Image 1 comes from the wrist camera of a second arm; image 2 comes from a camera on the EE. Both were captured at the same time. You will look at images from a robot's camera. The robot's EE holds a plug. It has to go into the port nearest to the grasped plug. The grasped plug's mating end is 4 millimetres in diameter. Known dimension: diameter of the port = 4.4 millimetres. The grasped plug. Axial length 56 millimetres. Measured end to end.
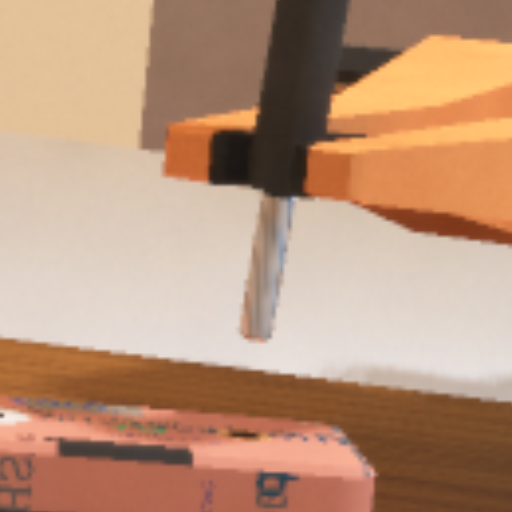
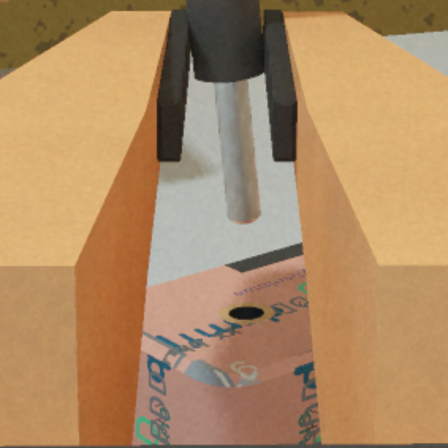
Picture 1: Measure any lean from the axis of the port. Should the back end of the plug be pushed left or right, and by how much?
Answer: Left, 4°
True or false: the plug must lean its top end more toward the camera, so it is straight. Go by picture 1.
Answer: False
